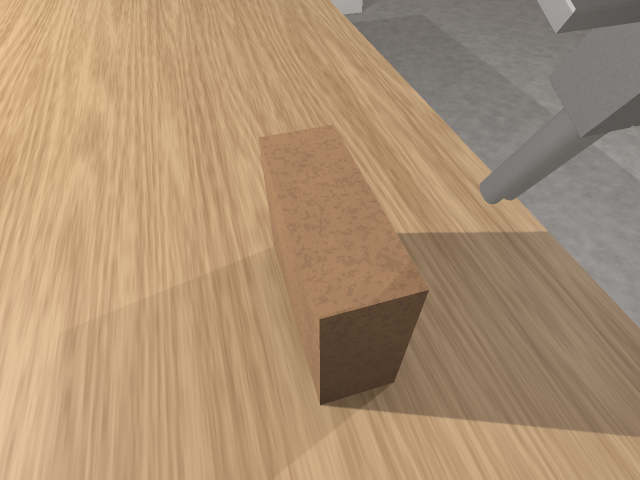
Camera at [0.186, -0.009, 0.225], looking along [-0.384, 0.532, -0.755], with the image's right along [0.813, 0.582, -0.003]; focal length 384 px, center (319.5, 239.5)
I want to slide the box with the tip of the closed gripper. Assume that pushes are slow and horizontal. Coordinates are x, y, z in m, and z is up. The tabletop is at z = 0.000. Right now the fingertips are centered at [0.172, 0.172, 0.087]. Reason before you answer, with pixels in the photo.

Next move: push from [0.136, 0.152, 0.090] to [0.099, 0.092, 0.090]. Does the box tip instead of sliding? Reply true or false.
Center of mass: [326, 261]
Path: [418, 181] to [297, 218]
The push is 0.090 m up, and the edge of the base is 0.023 m past the center of mass.
Tipping takes table friction over about 0.3, and most tables have more.
Answer: true
